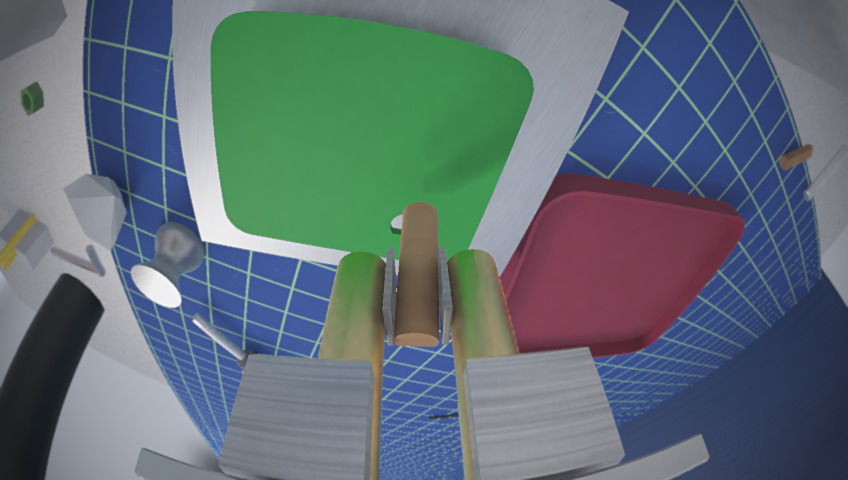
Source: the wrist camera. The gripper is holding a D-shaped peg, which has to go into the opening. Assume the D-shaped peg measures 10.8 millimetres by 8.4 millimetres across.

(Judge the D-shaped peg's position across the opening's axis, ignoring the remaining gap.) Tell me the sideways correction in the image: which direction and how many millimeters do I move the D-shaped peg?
Left, 4 mm
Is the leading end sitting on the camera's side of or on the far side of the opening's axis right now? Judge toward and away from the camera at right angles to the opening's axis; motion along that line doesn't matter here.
Camera's side
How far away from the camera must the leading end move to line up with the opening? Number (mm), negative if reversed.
12
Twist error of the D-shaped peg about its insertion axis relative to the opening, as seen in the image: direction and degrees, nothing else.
counterclockwise 14°
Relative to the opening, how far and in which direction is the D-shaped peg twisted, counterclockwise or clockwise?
It's twisted 14° counterclockwise.
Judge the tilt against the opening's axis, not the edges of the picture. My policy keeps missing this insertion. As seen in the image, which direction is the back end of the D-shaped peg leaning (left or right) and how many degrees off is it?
Left, 2 degrees
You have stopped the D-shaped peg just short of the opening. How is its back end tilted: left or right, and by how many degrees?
Left, 2°
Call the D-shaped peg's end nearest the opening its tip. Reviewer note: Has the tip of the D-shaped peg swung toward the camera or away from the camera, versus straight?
The tip has swung 9° toward the camera.
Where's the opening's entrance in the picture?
(407, 227)
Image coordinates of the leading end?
(420, 214)
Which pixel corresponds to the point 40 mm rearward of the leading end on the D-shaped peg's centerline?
(416, 338)
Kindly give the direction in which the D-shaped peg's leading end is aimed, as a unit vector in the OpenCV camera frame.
[0.02, -0.78, 0.63]
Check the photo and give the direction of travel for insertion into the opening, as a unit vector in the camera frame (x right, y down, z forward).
[-0.02, -0.67, 0.74]
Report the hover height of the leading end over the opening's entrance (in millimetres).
8 mm
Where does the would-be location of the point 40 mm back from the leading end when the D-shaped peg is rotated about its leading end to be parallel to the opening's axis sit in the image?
(421, 325)
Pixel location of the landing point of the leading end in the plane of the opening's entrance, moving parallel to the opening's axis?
(420, 199)
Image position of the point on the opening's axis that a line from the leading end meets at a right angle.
(407, 243)
